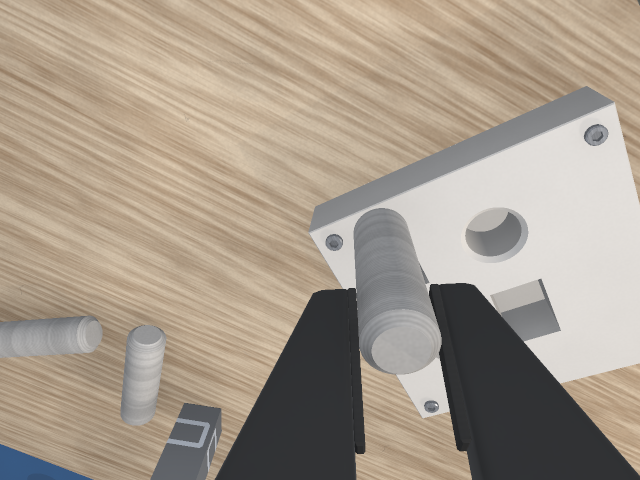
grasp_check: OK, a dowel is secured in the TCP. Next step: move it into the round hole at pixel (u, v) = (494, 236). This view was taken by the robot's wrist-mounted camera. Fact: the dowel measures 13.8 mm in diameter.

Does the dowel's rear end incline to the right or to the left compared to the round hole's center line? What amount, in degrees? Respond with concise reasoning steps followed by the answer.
Tip at [380, 230]
30 mm back along its center line: [391, 294]
If it were straight, that would be at [380, 303]
The difference has a component of 12.8 px to the right
At about 5.03 px/mm, that's 12.8 / 5.03 = 2.5 mm
Its rear end leans asin(2.5 / 30) = 5° that way, so its tip points to the left
Final answer: 5 deg right

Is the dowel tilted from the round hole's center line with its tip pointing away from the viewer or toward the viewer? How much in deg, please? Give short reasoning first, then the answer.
Tip at [380, 230]
30 mm back along its center line: [391, 294]
If it were straight, that would be at [380, 303]
The difference has a component of 6.5 px toward the viewer
At about 4.11 px/mm, that's 6.5 / 4.11 = 1.6 mm
Its rear end leans asin(1.6 / 30) = 3° that way, so its tip points away from the viewer
Final answer: 3 deg away

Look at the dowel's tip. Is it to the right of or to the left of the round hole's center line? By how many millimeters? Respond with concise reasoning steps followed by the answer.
Tip at [380, 230], round hole at [494, 236]
Gap along the axis ≈ 7.9 mm
Pushed straight in, it lands at [380, 215]
Its miss has a component of 106.7 px to the left
Scale that way ≈ 3.84 px/mm
Offset = 106.7 / 3.84 = 27.8 mm
Final answer: 27.8 mm left

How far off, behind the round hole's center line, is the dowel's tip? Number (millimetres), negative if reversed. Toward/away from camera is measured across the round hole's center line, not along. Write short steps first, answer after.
Tip at [380, 230], round hole at [494, 236]
Gap along the axis ≈ 7.9 mm
Pushed straight in, it lands at [380, 215]
Its miss has a component of 44.3 px toward the viewer
Scale that way ≈ 3.24 px/mm
Offset = 44.3 / 3.24 = 13.7 mm
Final answer: -13.7

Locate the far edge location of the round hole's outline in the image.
[497, 258]

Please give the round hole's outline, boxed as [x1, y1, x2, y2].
[466, 212, 522, 259]

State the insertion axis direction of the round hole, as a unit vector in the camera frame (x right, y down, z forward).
[0.11, -0.50, 0.86]

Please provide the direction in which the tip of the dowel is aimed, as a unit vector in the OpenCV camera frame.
[0.04, -0.44, 0.90]

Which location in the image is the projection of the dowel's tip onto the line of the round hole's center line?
[500, 251]

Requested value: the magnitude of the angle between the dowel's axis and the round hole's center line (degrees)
6
